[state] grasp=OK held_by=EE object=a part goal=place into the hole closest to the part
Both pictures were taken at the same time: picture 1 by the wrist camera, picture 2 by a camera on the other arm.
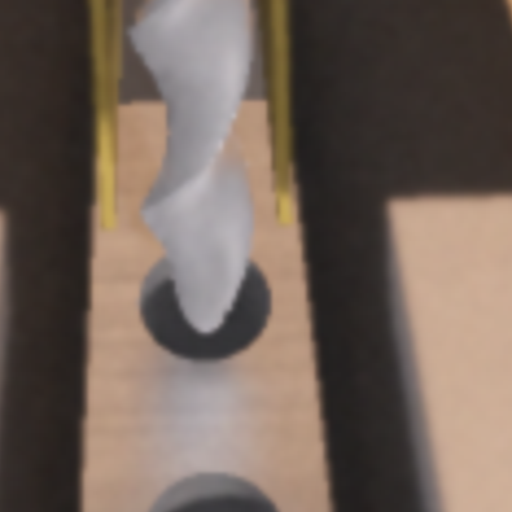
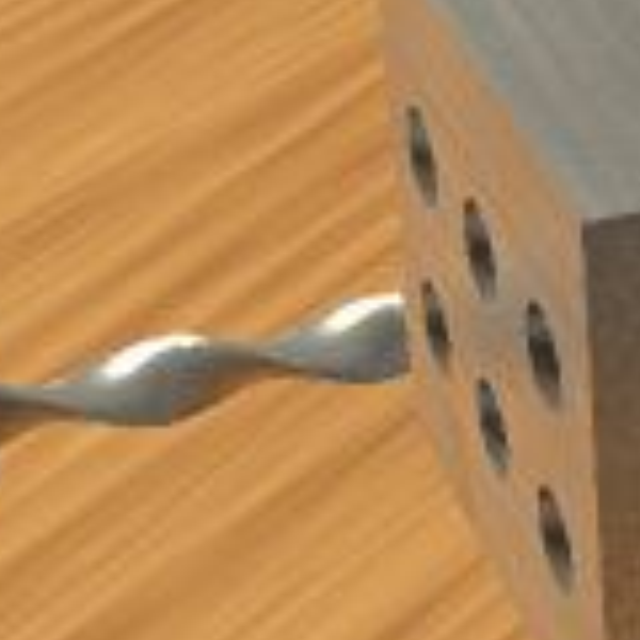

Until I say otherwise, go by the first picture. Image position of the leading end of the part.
(199, 283)
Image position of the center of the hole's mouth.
(205, 301)
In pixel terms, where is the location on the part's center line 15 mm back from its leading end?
(194, 135)
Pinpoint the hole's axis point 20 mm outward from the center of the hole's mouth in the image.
(198, 101)
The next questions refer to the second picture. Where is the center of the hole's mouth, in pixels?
(436, 331)
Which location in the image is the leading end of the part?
(403, 334)
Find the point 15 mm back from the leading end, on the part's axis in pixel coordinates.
(212, 372)
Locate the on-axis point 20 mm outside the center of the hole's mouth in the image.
(182, 383)
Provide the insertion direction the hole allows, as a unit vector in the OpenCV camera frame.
[0.93, -0.22, 0.30]
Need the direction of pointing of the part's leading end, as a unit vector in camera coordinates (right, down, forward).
[0.93, -0.21, 0.31]
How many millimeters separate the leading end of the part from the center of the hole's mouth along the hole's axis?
2.7 mm
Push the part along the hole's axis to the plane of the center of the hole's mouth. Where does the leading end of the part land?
(437, 327)
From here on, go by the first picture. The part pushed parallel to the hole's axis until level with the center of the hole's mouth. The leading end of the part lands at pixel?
(200, 309)
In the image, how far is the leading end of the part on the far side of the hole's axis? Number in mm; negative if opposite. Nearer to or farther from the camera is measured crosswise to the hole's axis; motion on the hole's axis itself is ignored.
-0.5
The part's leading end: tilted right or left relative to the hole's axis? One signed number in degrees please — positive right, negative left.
0
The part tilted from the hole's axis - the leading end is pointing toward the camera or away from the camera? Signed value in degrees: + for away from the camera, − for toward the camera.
0
